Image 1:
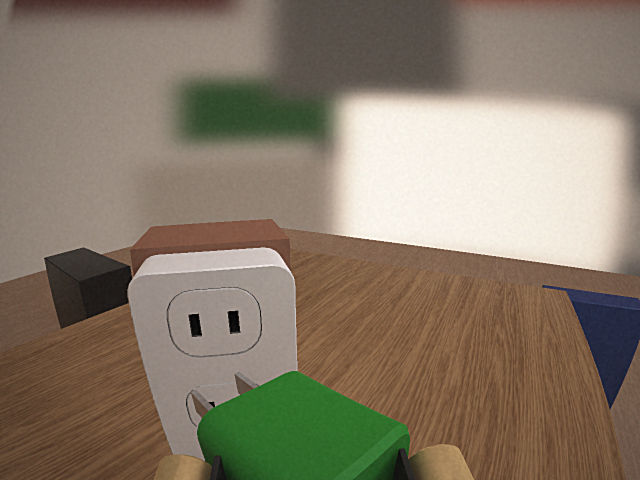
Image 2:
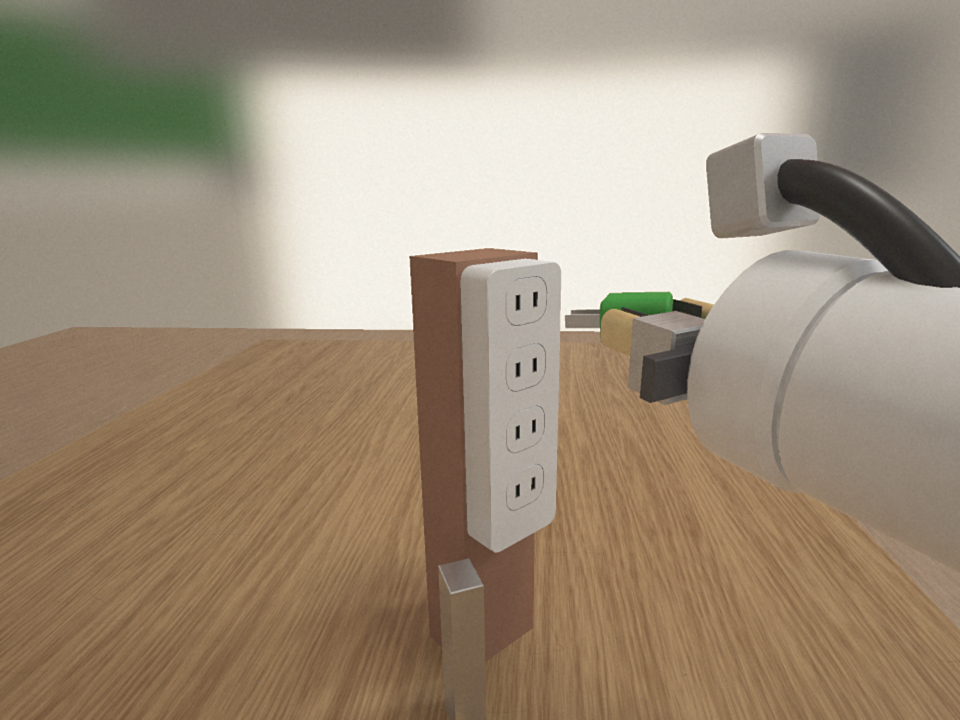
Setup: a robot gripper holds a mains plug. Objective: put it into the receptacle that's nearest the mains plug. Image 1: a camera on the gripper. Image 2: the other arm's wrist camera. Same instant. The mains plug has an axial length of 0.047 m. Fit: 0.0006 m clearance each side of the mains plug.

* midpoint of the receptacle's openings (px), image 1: [214, 324]
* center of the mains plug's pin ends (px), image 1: [217, 390]
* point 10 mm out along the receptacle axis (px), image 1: [214, 339]
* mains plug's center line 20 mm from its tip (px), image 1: [263, 430]
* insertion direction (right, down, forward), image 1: [-0.29, -0.23, 0.93]
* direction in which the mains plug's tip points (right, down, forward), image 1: [-0.70, -0.10, 0.71]
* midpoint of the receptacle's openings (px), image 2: [526, 301]
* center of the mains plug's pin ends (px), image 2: [568, 318]
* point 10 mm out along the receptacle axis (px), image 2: [540, 303]
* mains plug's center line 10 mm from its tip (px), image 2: [588, 318]
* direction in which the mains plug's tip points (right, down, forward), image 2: [-0.92, -0.02, 0.38]
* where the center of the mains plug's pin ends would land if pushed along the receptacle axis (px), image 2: [526, 310]
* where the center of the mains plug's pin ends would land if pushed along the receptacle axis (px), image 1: [214, 336]
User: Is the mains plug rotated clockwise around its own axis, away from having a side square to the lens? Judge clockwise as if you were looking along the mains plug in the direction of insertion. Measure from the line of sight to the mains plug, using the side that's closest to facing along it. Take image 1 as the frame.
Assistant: yes
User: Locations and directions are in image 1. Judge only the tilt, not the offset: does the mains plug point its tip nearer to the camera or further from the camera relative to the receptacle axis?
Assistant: further
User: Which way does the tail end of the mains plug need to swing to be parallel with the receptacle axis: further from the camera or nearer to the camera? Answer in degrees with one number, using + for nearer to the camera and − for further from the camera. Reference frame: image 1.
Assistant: -7.5
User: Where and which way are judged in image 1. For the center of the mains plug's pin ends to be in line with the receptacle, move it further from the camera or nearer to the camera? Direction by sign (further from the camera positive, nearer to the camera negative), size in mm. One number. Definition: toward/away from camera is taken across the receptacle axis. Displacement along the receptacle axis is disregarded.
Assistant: -4.7
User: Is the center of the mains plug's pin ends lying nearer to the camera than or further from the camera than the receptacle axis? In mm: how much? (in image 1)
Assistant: 4.7 mm further
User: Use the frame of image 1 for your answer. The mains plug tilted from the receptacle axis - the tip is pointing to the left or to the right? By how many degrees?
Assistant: 27.2 deg left
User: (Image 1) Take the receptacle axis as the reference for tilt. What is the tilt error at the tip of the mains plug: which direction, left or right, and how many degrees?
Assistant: Left, 27.2°
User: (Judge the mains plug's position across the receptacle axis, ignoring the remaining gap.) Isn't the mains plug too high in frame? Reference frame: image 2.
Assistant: No
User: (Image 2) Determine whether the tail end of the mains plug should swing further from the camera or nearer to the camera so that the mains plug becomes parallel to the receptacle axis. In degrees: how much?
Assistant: 26.0 deg nearer
